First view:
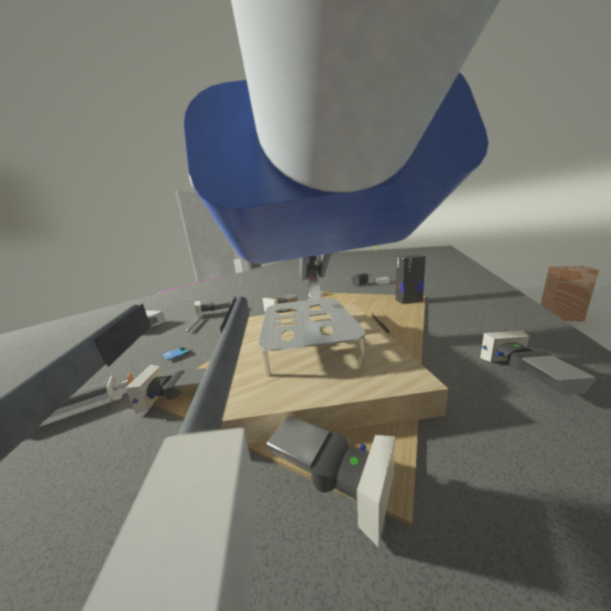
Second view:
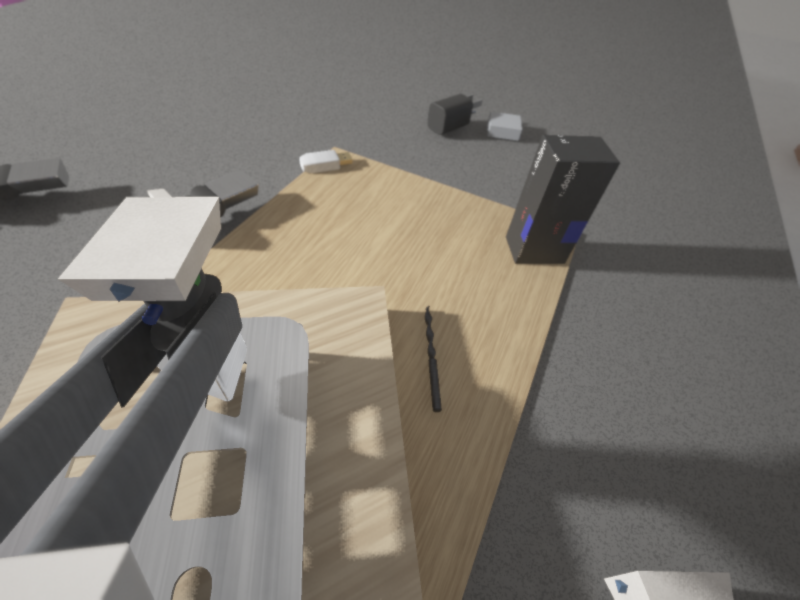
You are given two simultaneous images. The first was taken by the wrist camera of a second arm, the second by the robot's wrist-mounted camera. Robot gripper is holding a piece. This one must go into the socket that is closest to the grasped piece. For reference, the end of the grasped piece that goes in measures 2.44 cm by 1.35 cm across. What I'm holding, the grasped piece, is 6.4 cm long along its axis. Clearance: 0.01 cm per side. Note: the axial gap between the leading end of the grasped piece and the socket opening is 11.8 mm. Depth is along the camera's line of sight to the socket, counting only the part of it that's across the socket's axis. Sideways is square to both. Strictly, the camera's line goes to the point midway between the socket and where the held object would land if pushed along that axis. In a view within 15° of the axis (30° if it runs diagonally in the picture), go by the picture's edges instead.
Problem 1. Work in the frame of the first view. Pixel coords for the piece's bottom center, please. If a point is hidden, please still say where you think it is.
[316, 298]
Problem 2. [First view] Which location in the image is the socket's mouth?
[315, 307]
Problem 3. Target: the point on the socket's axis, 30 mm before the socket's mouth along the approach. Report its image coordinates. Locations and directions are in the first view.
[313, 283]
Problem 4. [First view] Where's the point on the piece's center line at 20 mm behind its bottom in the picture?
[313, 281]
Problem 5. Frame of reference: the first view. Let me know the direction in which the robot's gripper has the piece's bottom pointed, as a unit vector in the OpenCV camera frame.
[0.16, 0.97, 0.21]
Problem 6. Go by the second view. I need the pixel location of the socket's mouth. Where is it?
[225, 389]
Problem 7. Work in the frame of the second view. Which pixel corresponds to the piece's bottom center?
[222, 373]
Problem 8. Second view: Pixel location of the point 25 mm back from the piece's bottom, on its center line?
[199, 330]
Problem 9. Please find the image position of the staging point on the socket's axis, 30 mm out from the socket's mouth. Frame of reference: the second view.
[203, 347]
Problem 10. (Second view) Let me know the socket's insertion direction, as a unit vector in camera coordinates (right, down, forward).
[-0.06, 0.63, 0.77]
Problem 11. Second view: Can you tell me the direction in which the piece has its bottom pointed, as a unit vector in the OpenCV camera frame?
[0.00, 0.69, 0.72]
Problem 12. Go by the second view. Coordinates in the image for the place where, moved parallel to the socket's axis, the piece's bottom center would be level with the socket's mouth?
[230, 388]
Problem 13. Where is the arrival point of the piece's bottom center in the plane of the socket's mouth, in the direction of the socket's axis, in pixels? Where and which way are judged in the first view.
[316, 307]
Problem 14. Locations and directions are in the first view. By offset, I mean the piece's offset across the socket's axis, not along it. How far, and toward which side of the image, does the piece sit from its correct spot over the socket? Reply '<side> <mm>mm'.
right 1.9mm
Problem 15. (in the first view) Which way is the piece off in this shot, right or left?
It's off to the right.
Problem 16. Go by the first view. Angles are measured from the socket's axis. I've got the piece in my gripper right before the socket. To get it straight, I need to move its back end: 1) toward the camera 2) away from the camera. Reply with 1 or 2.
1
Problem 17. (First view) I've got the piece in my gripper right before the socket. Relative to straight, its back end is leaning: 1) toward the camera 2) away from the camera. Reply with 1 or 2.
2
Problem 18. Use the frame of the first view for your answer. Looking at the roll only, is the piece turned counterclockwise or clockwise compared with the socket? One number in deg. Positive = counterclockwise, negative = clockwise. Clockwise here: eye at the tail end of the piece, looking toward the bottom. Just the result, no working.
-6
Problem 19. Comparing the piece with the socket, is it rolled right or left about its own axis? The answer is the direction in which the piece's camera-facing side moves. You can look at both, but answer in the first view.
left
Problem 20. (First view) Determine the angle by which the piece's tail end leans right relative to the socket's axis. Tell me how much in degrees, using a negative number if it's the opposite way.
-4
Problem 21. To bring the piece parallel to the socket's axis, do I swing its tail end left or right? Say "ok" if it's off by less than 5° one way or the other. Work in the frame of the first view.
ok
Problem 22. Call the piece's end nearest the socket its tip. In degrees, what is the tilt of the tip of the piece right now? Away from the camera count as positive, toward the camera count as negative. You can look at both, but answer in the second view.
-6°
